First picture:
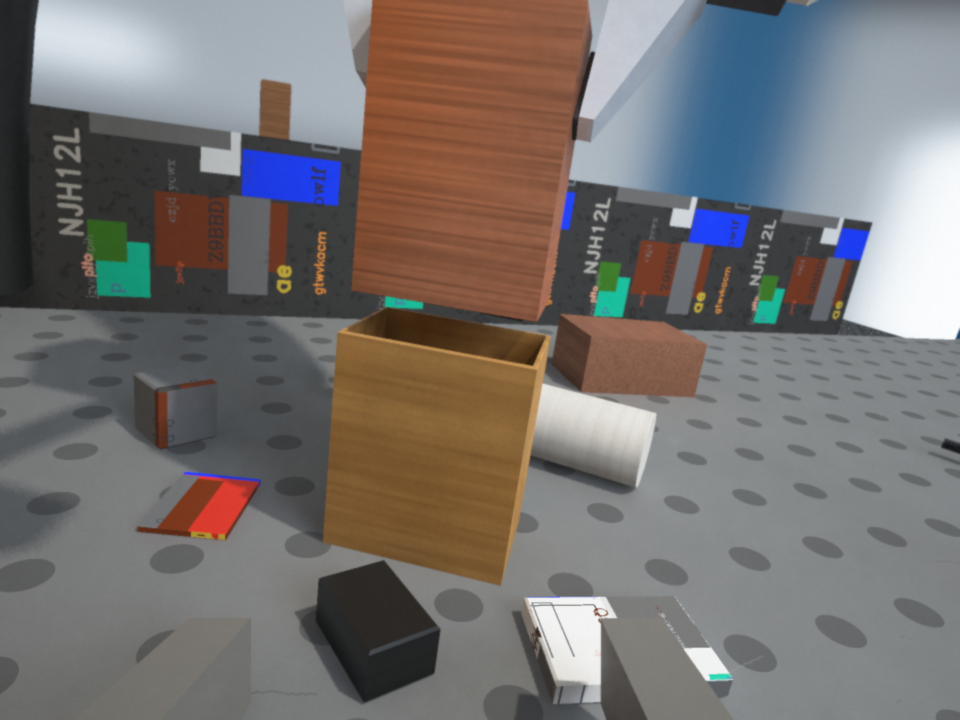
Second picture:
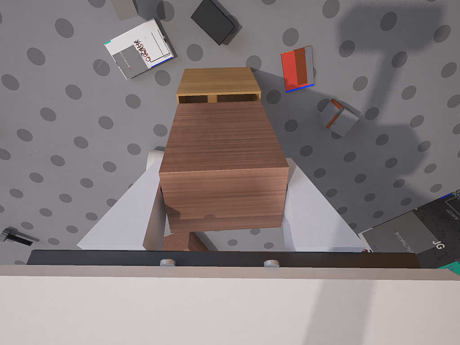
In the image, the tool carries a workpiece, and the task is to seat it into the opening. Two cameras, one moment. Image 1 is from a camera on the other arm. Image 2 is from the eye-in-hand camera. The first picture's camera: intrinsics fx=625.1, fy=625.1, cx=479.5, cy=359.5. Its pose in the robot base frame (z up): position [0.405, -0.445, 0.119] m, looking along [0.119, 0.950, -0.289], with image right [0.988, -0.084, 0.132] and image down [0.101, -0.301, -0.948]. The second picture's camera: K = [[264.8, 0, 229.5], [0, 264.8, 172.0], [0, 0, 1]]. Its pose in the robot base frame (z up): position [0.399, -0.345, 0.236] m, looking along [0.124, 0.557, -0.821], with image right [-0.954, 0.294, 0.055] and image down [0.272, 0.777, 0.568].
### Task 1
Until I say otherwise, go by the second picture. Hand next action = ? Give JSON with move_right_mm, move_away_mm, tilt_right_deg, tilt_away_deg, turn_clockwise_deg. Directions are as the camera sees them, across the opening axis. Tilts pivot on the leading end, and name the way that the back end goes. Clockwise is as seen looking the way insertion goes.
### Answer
{"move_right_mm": 0.0, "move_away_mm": 0.1, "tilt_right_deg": 0, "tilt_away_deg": 0, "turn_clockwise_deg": 0}
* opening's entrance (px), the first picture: [452, 333]
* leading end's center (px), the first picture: [456, 295]
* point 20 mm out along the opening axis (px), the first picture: [461, 262]
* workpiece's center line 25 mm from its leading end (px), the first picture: [468, 202]
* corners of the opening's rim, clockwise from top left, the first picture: [343, 330], [387, 307], [546, 335], [533, 366]
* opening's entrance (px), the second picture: [219, 120]
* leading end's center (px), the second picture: [220, 127]
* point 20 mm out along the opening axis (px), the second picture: [220, 133]
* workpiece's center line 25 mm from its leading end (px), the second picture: [221, 147]
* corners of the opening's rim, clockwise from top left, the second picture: [178, 96], [259, 93], [256, 141], [184, 144]
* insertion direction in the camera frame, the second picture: [-0.06, -0.57, 0.82]
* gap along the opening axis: 10.7 mm
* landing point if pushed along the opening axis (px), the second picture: [220, 120]
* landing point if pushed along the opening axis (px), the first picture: [452, 333]
